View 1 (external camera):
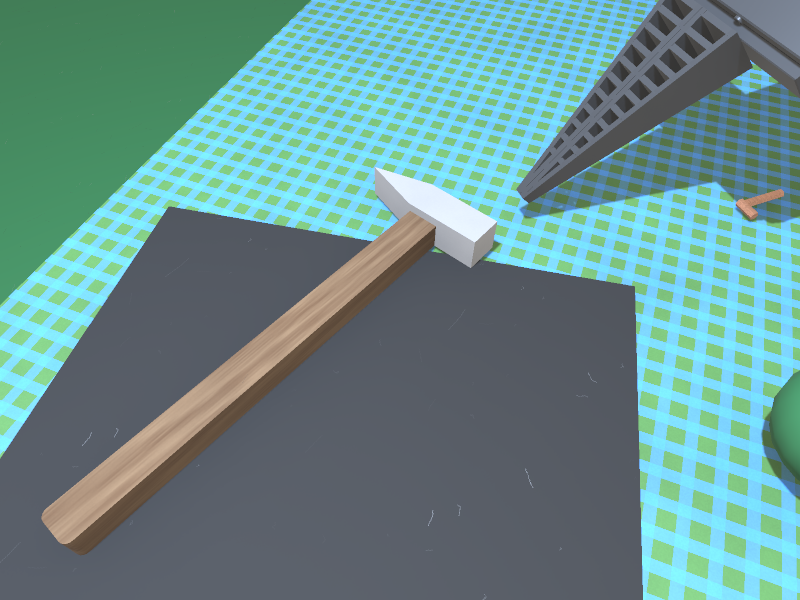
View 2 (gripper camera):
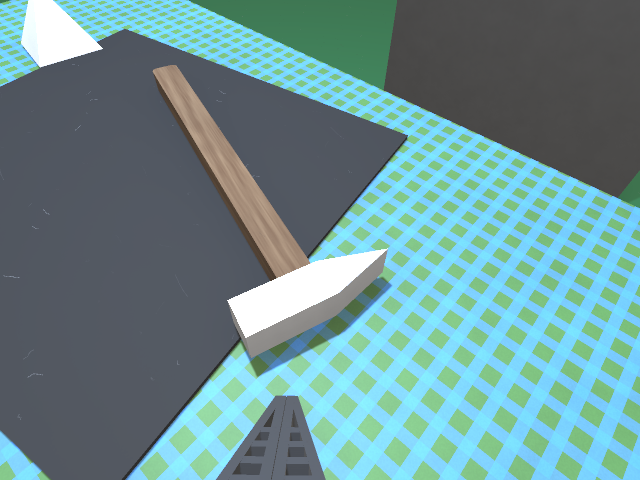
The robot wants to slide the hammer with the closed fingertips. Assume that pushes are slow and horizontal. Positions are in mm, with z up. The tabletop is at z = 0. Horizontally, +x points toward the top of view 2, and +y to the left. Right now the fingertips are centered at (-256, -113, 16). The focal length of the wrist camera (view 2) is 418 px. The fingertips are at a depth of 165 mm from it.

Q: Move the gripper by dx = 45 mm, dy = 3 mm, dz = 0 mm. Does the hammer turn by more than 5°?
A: No.

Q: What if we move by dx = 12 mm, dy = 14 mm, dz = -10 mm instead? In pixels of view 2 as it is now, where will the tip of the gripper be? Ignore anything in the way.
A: (255, 383)

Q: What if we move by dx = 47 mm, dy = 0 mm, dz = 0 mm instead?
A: (292, 300)

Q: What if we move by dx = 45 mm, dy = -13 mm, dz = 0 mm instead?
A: (319, 305)

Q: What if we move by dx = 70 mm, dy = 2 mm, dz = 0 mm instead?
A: (290, 261)
